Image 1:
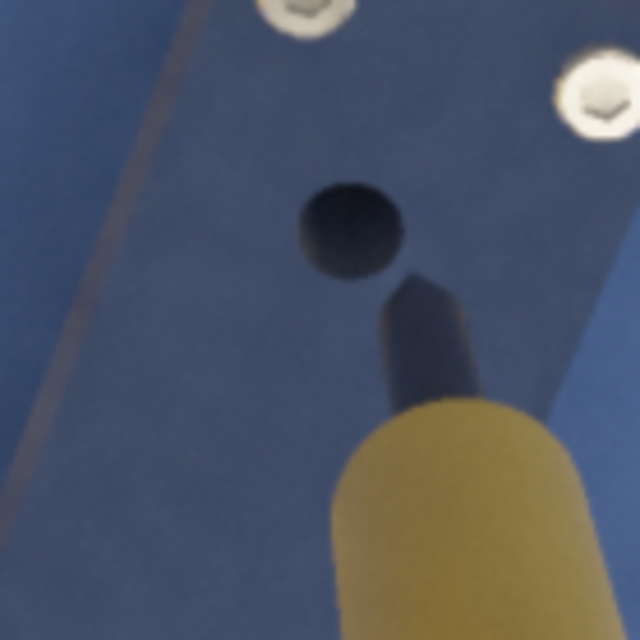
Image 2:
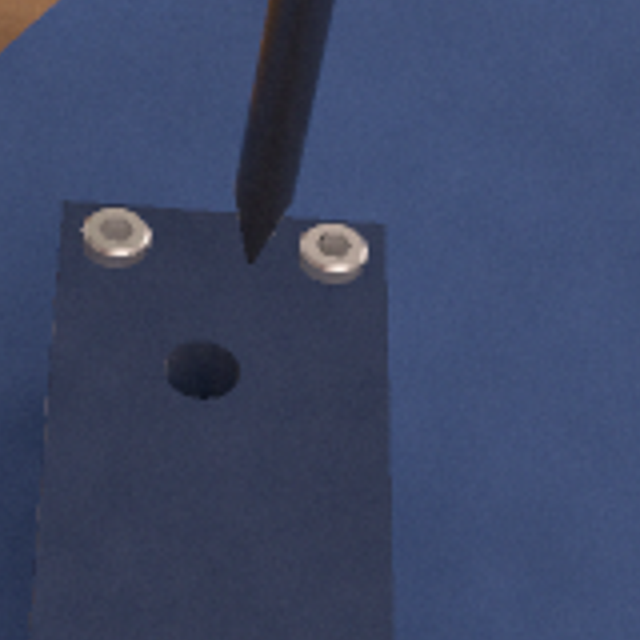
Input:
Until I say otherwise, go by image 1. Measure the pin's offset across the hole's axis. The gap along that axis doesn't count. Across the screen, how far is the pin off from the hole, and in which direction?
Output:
4.2 mm to the right
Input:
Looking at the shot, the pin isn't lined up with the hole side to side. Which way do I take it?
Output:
Left
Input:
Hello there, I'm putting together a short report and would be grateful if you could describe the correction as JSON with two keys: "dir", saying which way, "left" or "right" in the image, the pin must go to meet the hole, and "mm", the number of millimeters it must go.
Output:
{"dir": "left", "mm": 4.2}
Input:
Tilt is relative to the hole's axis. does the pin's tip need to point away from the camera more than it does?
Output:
no
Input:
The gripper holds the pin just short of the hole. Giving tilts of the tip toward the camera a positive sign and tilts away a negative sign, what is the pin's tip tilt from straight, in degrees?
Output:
-4°
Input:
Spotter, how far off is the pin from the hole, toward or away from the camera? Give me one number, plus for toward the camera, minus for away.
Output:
+2.0 mm
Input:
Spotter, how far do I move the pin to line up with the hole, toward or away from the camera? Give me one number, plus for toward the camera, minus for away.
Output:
-2.0 mm
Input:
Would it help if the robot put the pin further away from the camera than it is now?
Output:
Yes
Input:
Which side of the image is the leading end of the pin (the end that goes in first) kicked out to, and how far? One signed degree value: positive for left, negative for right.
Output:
4°
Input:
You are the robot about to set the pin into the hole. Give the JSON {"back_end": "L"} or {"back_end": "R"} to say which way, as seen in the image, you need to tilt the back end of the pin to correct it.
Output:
{"back_end": "L"}
